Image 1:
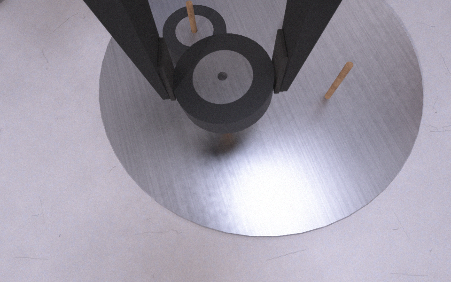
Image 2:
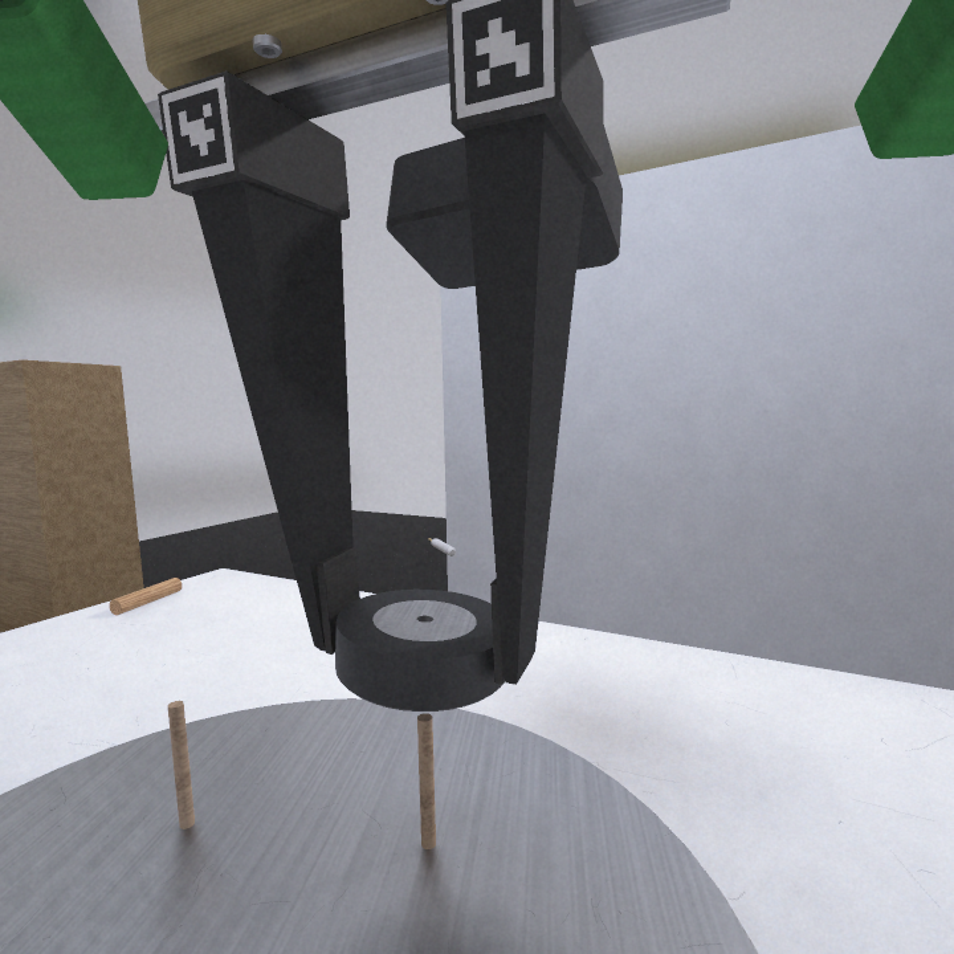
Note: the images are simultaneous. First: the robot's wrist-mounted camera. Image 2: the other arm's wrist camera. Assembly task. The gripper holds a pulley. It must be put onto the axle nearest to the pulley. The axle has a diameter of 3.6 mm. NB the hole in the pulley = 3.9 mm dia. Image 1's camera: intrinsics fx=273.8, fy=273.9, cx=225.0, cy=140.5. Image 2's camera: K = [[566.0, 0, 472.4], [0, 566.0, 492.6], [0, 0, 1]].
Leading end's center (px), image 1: (225, 90)
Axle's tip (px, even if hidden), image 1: (226, 103)
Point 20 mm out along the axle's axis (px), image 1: (225, 81)
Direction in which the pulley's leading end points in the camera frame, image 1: [0.11, 0.30, 0.95]
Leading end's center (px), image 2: (422, 666)
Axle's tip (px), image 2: (424, 717)
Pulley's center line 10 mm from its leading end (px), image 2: (424, 626)
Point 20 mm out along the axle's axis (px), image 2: (422, 636)
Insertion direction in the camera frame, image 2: [0.02, 0.99, 0.14]
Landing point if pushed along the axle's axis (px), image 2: (424, 717)
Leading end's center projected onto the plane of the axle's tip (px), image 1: (226, 103)
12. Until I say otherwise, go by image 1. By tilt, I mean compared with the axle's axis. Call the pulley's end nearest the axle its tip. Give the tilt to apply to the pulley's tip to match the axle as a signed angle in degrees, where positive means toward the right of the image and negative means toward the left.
-5°
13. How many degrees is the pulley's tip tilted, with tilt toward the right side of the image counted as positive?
5°
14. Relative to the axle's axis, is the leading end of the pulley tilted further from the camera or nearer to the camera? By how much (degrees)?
0°
